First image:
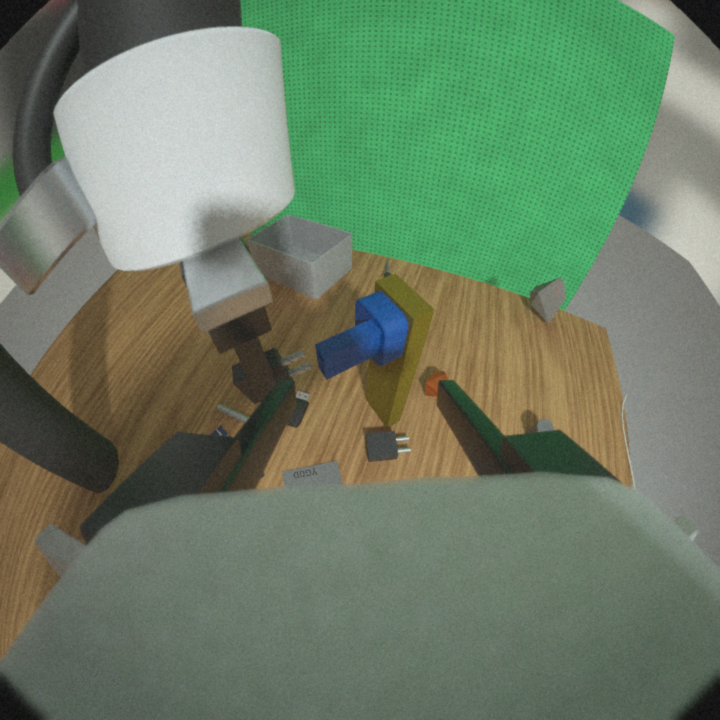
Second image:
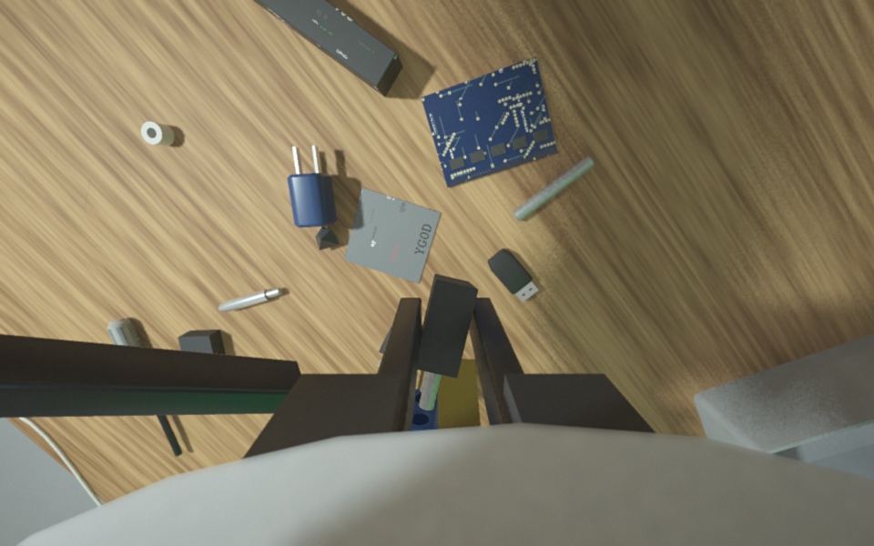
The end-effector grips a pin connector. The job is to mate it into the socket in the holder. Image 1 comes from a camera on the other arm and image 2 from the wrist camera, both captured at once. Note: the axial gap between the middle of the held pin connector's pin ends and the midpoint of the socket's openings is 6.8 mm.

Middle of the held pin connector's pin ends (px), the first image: [307, 359]
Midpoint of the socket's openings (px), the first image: [320, 363]
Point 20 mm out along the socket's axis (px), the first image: [289, 378]
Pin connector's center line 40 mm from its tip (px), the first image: [244, 385]
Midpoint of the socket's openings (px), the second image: [421, 406]
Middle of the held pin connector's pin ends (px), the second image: [426, 398]
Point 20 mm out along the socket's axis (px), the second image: [420, 355]
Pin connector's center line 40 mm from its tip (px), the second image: [453, 283]
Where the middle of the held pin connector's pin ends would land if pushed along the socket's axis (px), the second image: [426, 416]
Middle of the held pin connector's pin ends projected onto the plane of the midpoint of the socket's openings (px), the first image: [318, 354]
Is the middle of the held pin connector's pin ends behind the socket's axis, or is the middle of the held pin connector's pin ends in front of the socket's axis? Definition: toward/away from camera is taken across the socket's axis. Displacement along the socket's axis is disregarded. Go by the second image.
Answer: In front
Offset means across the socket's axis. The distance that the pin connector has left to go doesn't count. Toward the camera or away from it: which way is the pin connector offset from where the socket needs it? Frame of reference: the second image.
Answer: Toward
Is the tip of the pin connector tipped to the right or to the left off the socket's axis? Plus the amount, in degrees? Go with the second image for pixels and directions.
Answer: Left, 14 degrees
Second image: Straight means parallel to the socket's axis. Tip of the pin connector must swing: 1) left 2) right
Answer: 2
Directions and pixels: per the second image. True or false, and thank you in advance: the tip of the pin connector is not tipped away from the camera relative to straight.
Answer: True
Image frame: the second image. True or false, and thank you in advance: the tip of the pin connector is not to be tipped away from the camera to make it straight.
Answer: False
